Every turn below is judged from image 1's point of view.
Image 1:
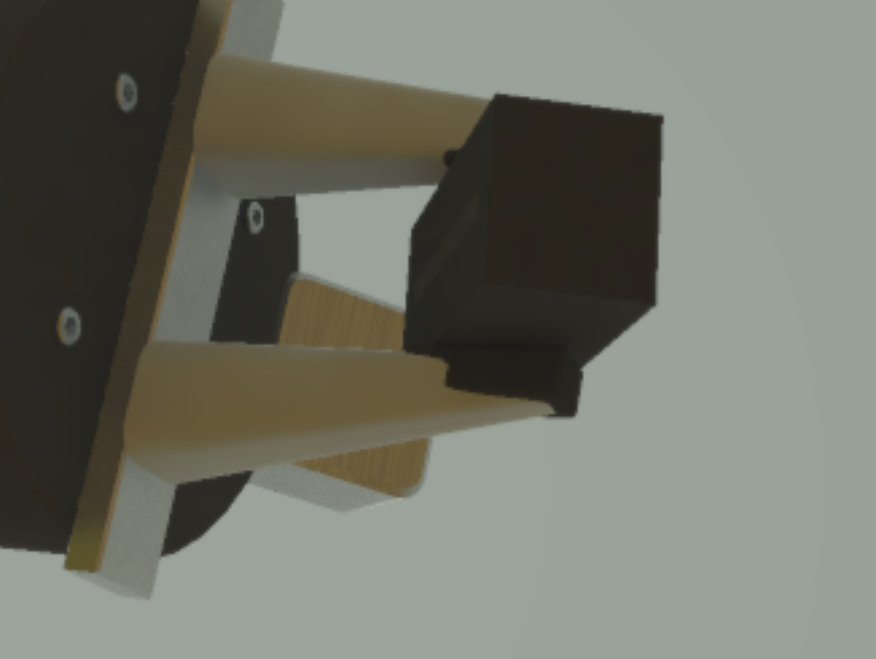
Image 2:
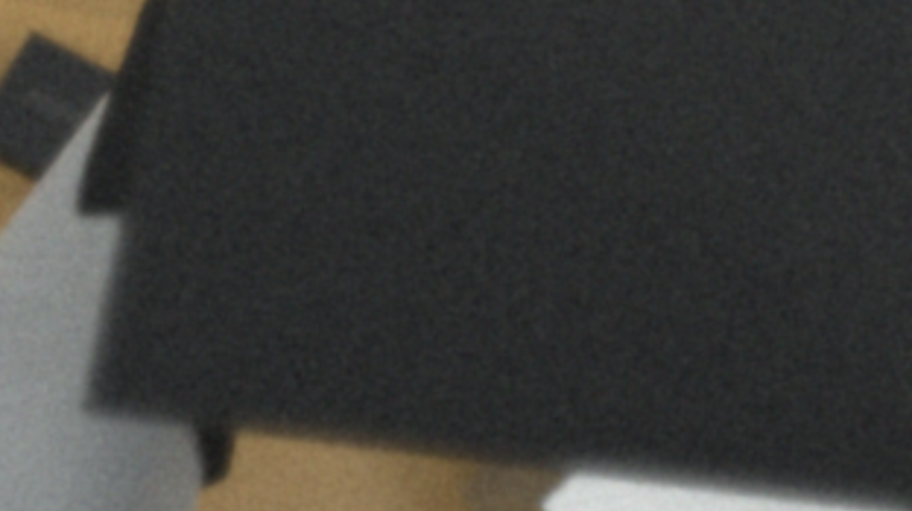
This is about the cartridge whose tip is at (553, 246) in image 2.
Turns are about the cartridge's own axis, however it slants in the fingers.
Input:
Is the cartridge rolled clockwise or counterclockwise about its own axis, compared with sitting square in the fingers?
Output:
Counterclockwise

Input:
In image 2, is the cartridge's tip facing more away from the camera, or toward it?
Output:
Away
